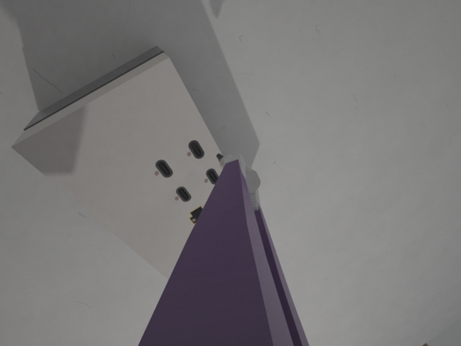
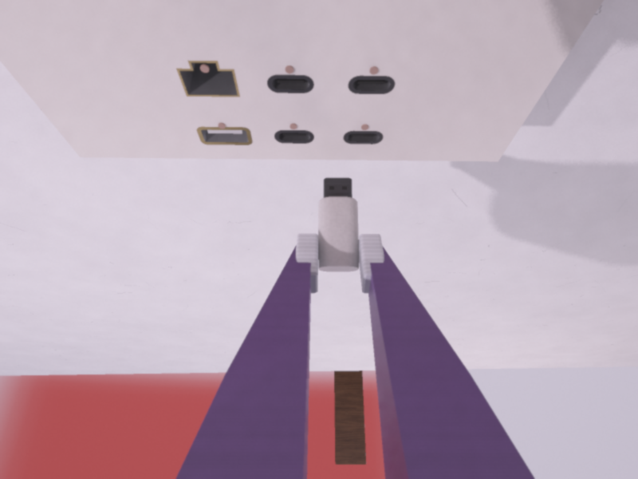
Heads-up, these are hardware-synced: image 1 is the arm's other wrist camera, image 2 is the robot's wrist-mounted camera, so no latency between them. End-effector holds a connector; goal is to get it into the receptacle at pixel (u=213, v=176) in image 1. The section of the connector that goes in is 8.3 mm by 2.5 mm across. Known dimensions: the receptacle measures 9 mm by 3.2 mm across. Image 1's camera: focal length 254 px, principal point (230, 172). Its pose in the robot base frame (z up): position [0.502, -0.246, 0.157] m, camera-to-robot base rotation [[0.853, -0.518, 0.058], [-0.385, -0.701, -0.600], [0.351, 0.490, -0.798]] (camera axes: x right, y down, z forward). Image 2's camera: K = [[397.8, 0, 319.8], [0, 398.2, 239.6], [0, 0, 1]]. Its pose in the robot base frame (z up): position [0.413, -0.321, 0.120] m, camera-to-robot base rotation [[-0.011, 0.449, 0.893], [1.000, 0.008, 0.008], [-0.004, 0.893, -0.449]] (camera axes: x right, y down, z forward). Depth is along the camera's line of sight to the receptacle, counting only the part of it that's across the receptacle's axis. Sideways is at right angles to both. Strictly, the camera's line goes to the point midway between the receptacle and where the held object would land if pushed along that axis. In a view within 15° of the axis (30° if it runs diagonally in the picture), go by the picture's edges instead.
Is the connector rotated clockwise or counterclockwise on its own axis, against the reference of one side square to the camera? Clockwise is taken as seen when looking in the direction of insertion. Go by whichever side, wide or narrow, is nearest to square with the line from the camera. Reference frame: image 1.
clockwise
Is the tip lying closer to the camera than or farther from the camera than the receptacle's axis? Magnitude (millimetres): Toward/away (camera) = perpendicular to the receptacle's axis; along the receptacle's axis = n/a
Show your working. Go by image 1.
Image 1: tip at (220, 159), receptacle at (213, 176)
Image 2: tip at (337, 179), receptacle at (294, 136)
Let g be the gap along the axis, d the offset away from image 1's camera, and s the offset to the right in image 1
s ≈ 8.1 mm
In image 1 it looks -5.1 mm out along the axis: 0.58 g + 0.81 d - 0.04 s = -5.1
In image 2 it looks 13.1 mm across the axis (right is positive): -0.99 d + 0.11 s = 13.1
Solving: g = 9.0 mm, d = -12.3 mm
Final answer: closer, 12.3 mm
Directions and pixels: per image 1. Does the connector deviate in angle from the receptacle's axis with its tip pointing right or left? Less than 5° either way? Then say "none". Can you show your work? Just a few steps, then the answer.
Tip at (220, 159)
20 mm back along its center line: (242, 175)
If it were straight, that would be at (235, 180)
The difference has a component of 8.9 px right
At about 2.3 px/mm, that's 8.9 / 2.3 = 3.9 mm
Its rear end leans asin(3.9 / 20) = 11° that way, so its tip points left
Final answer: left
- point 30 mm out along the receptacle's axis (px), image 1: (232, 209)
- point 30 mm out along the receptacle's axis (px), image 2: (290, 230)
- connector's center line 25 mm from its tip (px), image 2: (338, 263)
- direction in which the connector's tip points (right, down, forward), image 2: [0.00, -0.96, 0.27]
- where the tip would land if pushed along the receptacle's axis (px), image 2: (337, 154)
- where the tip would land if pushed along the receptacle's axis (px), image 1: (215, 152)
